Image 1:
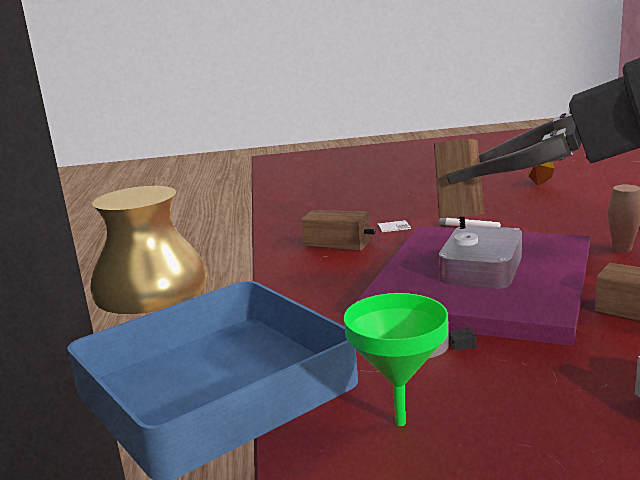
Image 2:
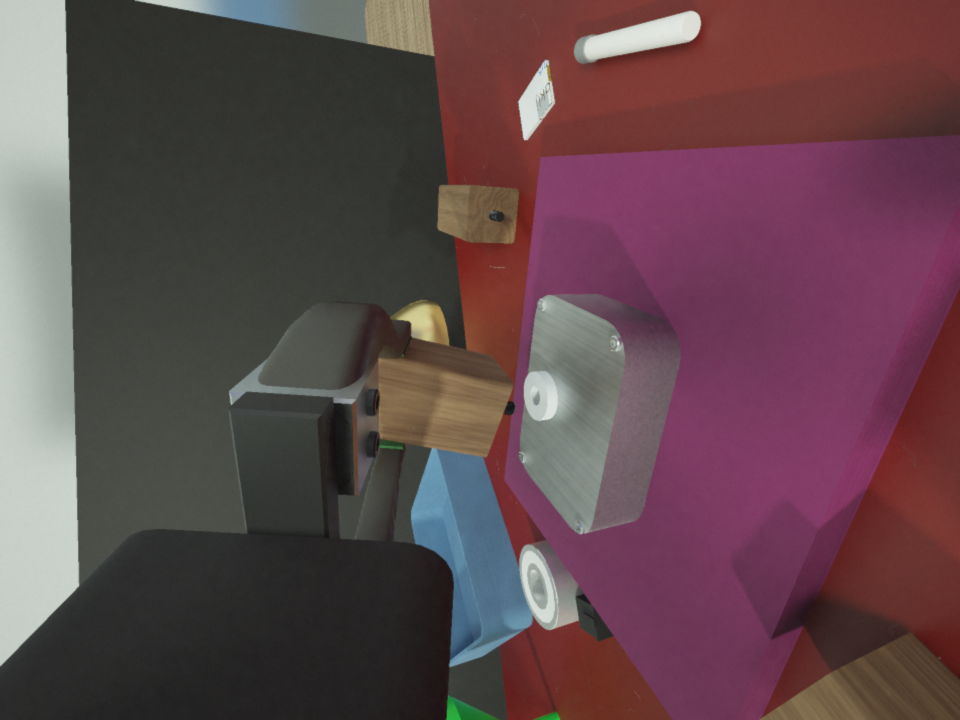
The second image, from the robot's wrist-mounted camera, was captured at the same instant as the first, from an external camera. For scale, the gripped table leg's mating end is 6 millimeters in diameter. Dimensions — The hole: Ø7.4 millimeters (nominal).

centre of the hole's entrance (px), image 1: (465, 236)
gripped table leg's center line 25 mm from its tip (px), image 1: (460, 199)
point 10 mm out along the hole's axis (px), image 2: (513, 398)
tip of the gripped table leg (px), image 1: (462, 228)
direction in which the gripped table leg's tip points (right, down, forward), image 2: [0.92, 0.22, 0.34]
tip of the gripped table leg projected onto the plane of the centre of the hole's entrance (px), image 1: (462, 238)
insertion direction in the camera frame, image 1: [0.08, 0.94, 0.34]
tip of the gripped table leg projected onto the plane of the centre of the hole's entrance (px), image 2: (532, 406)
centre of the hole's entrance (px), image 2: (535, 396)
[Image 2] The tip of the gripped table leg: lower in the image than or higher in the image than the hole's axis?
lower
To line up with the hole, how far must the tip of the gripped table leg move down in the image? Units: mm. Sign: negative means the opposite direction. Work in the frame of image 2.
-4.1
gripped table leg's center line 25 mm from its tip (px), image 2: (456, 397)
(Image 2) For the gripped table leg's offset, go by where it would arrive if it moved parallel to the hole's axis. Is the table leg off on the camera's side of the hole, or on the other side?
the other side
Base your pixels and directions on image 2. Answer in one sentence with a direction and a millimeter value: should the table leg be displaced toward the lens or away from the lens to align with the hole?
It should be displaced 3.9 mm toward the lens.
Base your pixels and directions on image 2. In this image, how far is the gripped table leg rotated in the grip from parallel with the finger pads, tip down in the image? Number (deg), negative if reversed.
15
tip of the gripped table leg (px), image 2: (512, 408)
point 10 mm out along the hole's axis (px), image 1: (465, 225)
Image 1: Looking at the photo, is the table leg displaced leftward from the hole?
Yes
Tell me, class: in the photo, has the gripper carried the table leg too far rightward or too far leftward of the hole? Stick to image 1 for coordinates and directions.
It has carried it too far leftward.
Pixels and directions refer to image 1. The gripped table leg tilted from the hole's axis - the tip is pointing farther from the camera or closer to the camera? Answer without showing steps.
closer
